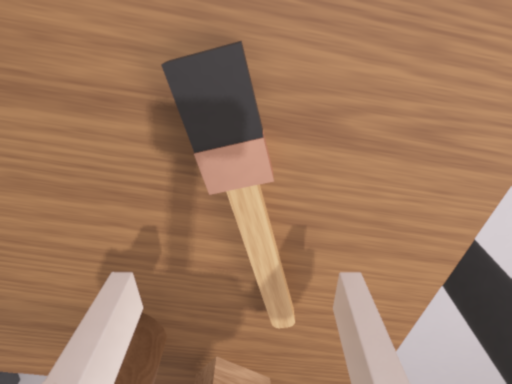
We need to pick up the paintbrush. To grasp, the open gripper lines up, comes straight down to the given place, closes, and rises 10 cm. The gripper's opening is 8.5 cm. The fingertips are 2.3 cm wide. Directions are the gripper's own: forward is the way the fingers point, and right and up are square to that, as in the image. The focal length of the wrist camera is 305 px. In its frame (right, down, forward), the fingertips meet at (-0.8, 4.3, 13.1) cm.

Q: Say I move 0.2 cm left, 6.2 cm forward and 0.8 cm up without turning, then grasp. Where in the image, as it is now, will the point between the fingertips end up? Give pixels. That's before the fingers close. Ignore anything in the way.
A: (239, 197)

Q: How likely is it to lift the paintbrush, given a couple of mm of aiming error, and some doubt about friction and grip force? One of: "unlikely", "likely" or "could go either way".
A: could go either way
